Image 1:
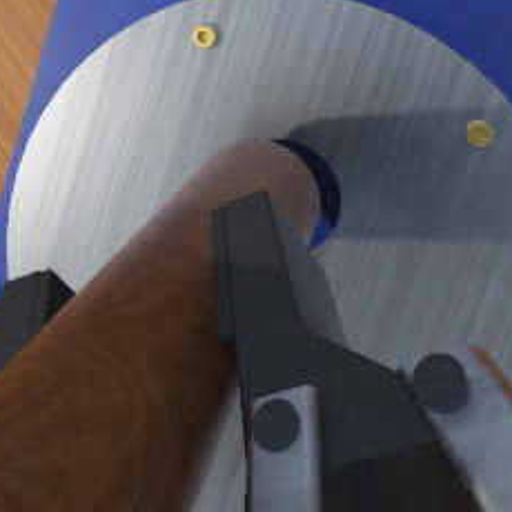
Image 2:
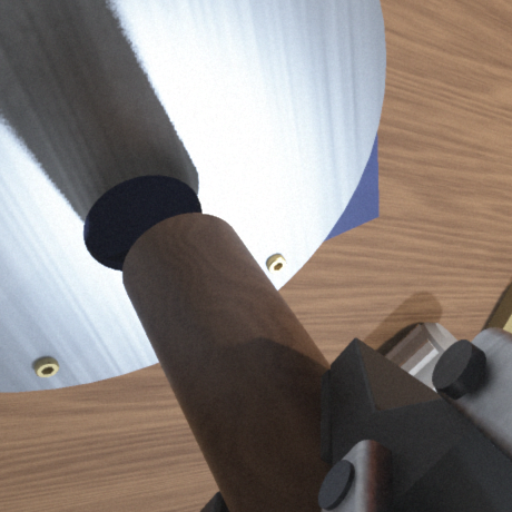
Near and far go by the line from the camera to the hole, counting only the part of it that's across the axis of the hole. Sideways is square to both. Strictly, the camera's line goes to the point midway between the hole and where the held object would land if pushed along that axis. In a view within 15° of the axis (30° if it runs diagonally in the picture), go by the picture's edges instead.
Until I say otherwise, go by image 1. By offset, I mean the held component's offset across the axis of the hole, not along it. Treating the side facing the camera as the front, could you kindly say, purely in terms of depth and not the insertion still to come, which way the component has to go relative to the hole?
Toward the back
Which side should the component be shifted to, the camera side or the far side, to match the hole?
The far side, 1 mm.
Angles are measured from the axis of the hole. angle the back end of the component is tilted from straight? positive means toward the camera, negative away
-3°
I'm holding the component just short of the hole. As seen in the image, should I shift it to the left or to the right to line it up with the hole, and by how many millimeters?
To the right, 3 mm
